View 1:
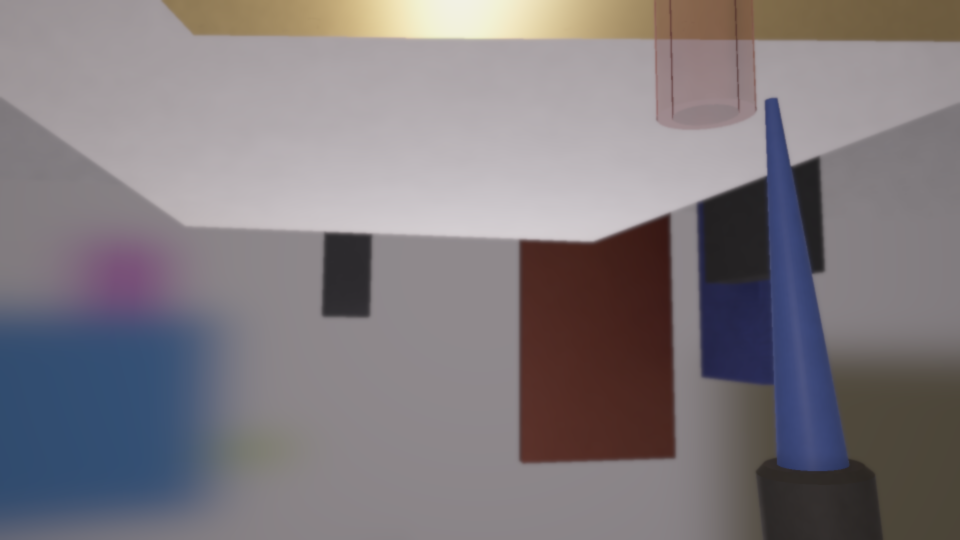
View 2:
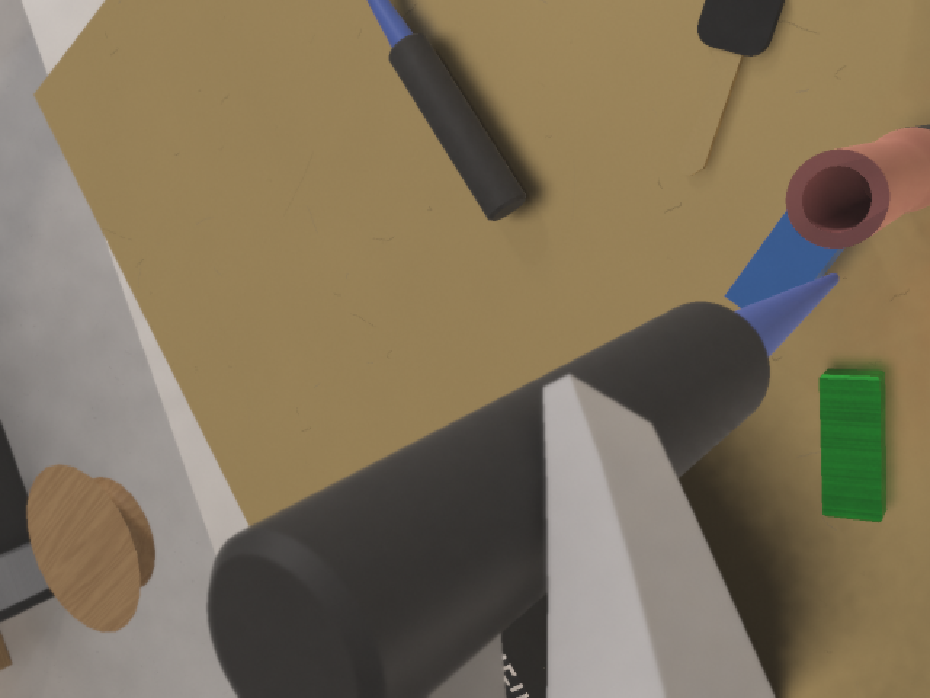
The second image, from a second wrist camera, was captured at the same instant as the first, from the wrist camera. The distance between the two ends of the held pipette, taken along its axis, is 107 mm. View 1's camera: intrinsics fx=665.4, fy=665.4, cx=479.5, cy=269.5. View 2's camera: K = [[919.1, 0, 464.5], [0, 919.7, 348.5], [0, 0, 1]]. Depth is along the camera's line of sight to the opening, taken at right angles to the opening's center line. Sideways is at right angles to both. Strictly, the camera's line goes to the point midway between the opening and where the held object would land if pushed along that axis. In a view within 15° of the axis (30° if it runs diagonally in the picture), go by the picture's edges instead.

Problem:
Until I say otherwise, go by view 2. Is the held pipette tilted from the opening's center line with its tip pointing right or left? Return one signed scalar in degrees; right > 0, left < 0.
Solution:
4
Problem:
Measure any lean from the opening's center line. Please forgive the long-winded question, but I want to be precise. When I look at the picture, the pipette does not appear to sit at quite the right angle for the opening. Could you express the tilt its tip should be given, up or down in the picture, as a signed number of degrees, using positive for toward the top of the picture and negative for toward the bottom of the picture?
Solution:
-2°
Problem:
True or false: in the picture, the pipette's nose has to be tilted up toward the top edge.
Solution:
False
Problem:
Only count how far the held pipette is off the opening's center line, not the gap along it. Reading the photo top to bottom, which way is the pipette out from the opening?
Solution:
Toward the bottom
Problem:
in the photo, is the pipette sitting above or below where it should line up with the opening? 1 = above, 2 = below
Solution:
2
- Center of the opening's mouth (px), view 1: [705, 115]
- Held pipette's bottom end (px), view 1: [771, 99]
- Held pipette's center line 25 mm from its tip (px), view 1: [792, 289]
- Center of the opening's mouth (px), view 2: [836, 199]
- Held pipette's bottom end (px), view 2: [833, 278]
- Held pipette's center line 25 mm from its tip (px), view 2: [776, 317]
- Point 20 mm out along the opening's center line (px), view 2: [803, 213]
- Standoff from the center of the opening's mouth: 1.2 mm
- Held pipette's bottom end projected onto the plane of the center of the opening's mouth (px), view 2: [835, 277]
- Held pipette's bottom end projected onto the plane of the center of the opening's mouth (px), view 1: [770, 91]
